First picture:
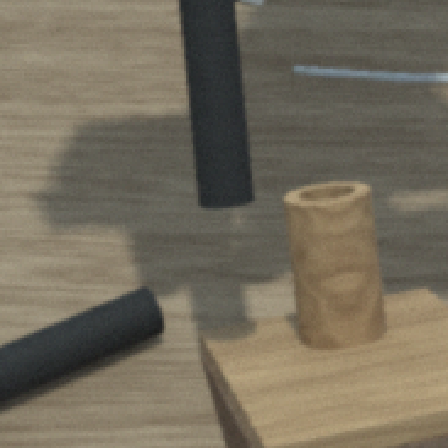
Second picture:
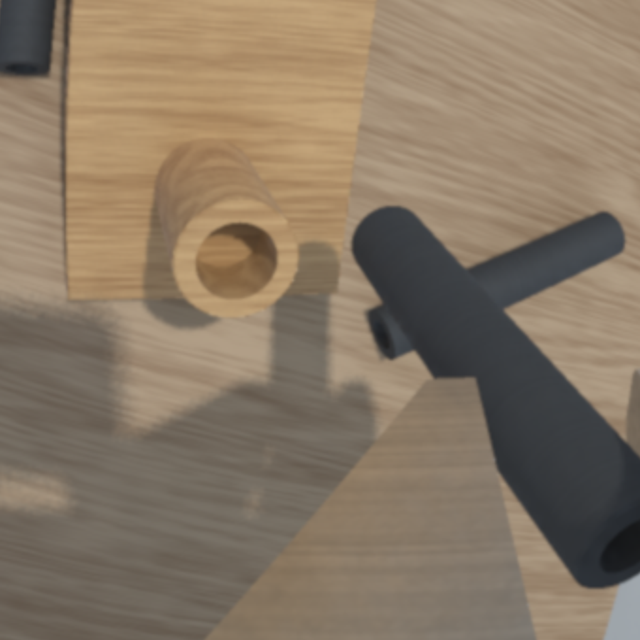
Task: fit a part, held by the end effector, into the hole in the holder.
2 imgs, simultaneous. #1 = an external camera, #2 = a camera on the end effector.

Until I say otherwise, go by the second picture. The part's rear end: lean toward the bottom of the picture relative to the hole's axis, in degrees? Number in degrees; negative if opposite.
+1
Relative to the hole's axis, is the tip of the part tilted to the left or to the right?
Right
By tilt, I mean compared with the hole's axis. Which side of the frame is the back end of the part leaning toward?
Left
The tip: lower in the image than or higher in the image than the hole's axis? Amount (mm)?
0 mm
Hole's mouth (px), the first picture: (326, 192)
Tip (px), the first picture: (226, 202)
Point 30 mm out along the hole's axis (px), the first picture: (313, 82)
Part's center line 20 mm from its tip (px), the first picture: (219, 126)
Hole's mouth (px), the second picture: (237, 261)
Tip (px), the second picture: (387, 241)
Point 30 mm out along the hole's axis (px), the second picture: (275, 347)
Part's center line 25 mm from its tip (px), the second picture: (439, 306)
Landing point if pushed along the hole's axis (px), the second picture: (382, 234)
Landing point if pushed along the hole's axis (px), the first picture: (228, 214)
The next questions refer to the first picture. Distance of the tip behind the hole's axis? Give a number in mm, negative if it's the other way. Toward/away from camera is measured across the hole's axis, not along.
-10
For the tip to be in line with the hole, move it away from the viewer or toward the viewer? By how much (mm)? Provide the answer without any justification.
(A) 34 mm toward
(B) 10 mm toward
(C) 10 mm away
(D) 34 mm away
C
